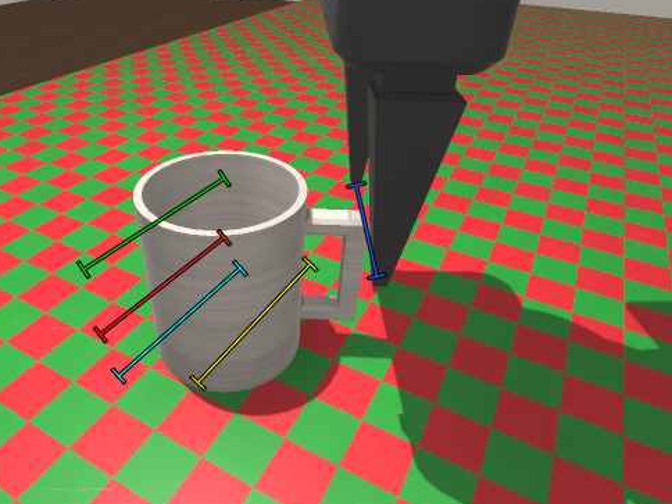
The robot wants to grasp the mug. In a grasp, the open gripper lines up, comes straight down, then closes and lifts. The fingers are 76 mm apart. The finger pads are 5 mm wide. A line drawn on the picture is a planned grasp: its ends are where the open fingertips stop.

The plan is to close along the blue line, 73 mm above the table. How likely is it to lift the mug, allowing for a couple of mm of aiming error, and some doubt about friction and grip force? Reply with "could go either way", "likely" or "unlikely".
likely
